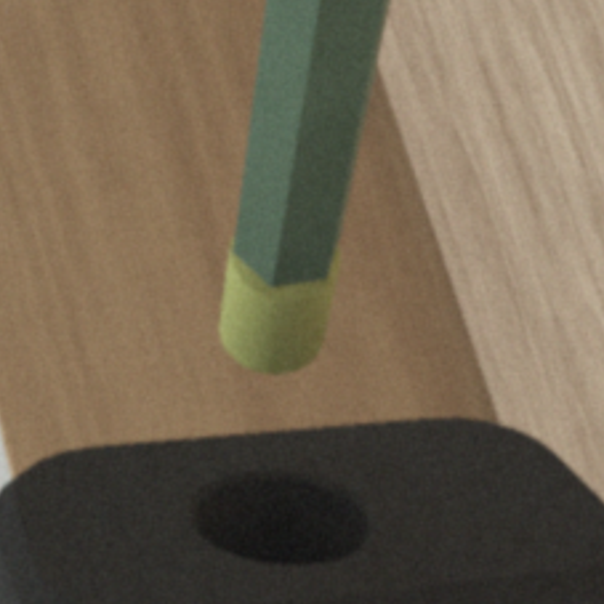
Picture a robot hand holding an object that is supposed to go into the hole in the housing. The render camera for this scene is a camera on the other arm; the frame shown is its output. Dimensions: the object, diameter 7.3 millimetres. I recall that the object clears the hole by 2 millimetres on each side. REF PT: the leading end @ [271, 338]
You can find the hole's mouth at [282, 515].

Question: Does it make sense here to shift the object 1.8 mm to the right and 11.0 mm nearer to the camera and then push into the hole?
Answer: No. Swing the object's tail end 3.2° to the left and 31.7° further from the camera, pivoting on its leading end. Then make that move, and slide it straight in.
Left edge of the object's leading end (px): [233, 334]
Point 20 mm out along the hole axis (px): [307, 225]
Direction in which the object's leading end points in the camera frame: [-0.10, 0.65, 0.75]
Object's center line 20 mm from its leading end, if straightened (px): [293, 61]
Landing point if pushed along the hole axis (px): [263, 436]
